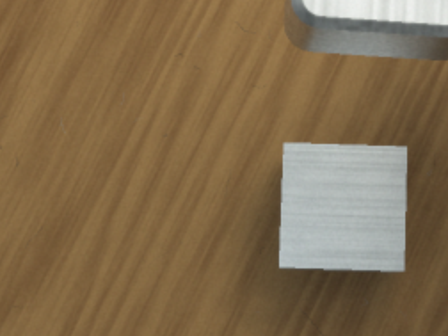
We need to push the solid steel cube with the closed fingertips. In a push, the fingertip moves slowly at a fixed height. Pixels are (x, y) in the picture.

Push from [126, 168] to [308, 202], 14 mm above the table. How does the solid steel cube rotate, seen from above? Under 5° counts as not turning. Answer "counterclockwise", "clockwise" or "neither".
neither

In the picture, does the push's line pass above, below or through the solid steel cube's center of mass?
Through it

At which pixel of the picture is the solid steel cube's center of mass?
[342, 210]

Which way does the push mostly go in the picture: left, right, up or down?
right
